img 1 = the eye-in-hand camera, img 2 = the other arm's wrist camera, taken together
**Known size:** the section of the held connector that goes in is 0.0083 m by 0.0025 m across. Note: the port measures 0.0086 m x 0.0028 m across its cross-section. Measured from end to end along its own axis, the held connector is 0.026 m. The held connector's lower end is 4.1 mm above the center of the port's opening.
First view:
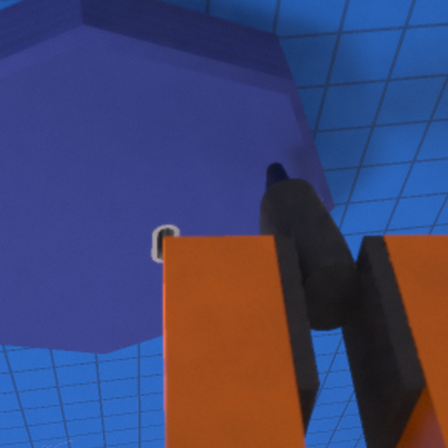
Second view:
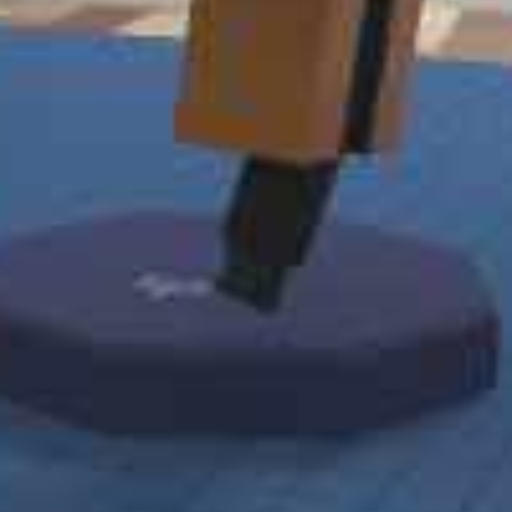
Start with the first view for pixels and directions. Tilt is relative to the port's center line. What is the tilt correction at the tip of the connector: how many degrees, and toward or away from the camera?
18° toward the camera

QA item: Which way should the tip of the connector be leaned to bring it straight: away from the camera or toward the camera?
The tip should be leaned 18° toward the camera.

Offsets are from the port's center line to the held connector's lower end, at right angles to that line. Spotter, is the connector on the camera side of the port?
Yes

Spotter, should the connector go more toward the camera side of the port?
No

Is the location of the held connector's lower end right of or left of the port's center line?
Right

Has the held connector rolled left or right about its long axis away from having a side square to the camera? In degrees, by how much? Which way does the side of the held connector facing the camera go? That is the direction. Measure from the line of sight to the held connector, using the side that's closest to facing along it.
25 degrees right
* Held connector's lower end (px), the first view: (273, 186)
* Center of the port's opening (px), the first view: (165, 244)
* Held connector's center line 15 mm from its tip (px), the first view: (303, 245)
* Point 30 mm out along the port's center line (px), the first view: (197, 413)
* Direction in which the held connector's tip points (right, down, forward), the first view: [-0.12, -0.55, 0.82]
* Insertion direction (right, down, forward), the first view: [-0.14, -0.78, 0.61]
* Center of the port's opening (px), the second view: (172, 286)
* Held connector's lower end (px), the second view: (244, 299)
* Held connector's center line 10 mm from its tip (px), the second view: (269, 228)
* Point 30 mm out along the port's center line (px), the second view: (174, 68)
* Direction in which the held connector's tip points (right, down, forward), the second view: [-0.31, 0.90, 0.30]
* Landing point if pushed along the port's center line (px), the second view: (243, 331)
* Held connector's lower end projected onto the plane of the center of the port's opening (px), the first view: (267, 166)

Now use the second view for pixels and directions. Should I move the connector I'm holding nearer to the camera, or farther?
I should move it farther.

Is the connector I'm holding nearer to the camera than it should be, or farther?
It's nearer than it should be.
